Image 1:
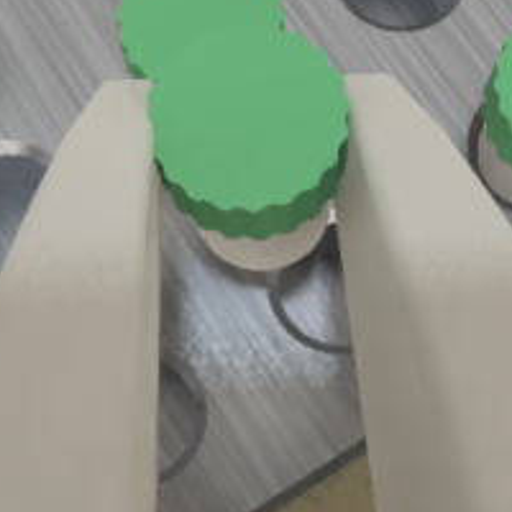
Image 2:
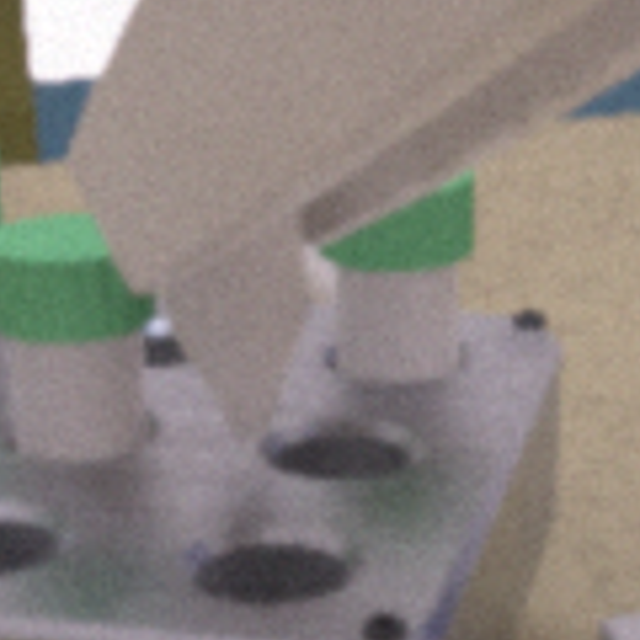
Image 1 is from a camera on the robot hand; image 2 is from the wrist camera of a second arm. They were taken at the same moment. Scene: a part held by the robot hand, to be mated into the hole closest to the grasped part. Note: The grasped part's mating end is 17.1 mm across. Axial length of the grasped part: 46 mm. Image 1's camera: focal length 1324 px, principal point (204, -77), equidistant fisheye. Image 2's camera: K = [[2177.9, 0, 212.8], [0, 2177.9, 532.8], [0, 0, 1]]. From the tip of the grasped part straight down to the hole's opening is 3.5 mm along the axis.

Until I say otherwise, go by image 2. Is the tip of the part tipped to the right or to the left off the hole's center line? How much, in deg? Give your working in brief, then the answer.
Tip at (251, 433)
20 mm back along its center line: (234, 278)
If it were straight, that would be at (246, 277)
The difference has a component of 11.4 px to the left
At about 8.38 px/mm, that's 11.4 / 8.38 = 1.4 mm
Its top leans asin(1.4 / 20) = 4° that way, so its tip points to the right
Answer: 4° right
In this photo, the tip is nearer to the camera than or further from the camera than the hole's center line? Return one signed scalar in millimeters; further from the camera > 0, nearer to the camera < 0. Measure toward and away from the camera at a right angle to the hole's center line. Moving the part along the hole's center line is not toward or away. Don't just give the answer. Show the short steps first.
Image 2: tip at (251, 433), hole at (340, 448)
Image 1: tip at (268, 239), hole at (342, 280)
Let g be the gap along the axis, d the offset away from image 2's camera, and s the offset to the right in image 2
s ≈ -11.0 mm
In image 2 it looks 2.0 mm out along the axis: 0.93 g + 0.38 d + 0.01 s = 2.0
In image 1 it looks 2.8 mm out along the axis: 0.22 g + 0.88 d - 0.42 s = 2.8
Solving: g = 3.5 mm, d = -2.9 mm
Answer: -2.9
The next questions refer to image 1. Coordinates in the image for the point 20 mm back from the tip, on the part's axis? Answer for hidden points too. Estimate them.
(260, 193)
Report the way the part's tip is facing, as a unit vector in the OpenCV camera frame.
[0.09, 0.50, 0.86]
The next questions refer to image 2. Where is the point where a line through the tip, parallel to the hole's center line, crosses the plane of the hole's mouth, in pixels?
(252, 459)
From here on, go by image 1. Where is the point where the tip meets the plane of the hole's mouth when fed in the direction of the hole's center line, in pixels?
(267, 245)
